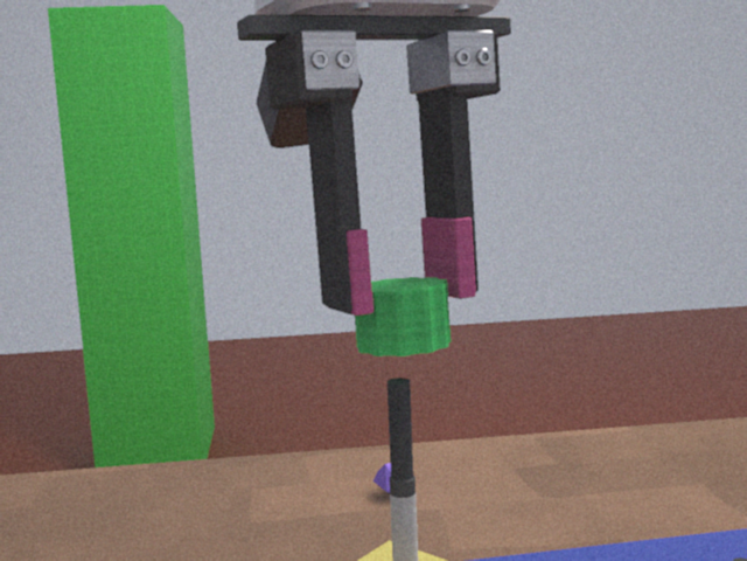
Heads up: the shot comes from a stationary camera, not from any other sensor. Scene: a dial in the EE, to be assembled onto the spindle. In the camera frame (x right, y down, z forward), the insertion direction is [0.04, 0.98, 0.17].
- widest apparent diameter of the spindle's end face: 23 px
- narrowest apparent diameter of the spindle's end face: 7 px
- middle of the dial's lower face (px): (403, 345)
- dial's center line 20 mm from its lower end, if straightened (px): (401, 287)
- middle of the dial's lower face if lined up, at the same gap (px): (397, 347)
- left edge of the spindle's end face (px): (386, 381)
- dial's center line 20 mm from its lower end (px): (399, 287)
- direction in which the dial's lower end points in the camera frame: [0.07, 0.99, 0.13]
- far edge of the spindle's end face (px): (398, 377)
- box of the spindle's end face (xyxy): [386, 377, 410, 384]
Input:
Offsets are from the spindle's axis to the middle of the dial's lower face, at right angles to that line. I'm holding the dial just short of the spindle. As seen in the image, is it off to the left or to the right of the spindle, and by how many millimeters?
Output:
To the right, 2.2 mm
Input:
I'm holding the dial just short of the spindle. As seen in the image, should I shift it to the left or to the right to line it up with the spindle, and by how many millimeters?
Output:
To the left, 2.2 mm
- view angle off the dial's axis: 78°
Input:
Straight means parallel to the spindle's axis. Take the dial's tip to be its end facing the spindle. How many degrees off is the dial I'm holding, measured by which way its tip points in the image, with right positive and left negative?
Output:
2°
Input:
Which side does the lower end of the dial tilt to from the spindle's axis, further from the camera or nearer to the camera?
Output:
nearer
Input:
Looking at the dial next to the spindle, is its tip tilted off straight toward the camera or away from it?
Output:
Its tip is tilted off toward the camera.
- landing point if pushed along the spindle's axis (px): (405, 379)
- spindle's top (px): (398, 381)
